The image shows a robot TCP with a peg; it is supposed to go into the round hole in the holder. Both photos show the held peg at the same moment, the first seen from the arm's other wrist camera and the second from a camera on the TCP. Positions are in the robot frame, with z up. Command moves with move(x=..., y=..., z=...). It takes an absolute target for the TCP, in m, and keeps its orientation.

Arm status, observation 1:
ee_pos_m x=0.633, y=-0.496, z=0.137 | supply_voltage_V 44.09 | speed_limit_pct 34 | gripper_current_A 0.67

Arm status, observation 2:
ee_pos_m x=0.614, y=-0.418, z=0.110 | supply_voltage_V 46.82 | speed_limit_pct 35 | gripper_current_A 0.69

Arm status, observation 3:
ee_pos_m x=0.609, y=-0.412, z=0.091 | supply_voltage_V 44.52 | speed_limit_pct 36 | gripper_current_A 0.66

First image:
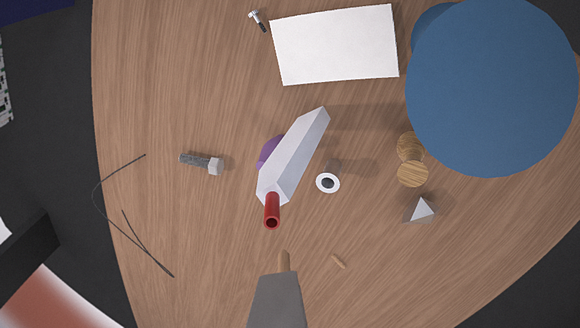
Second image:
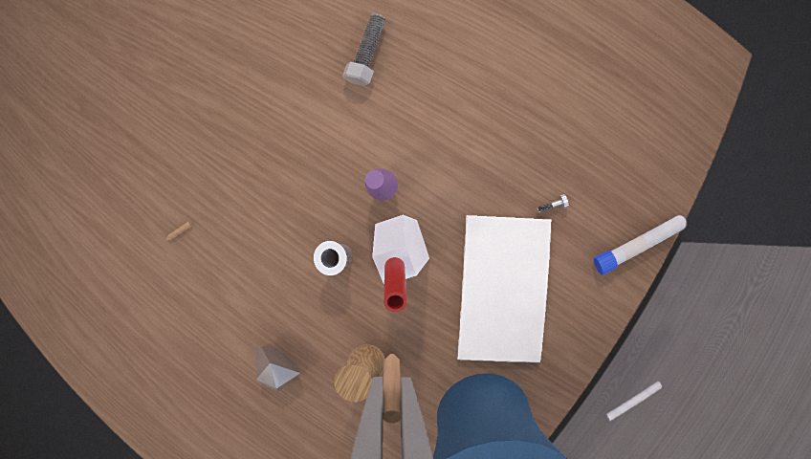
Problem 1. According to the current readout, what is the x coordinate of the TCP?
0.609 m
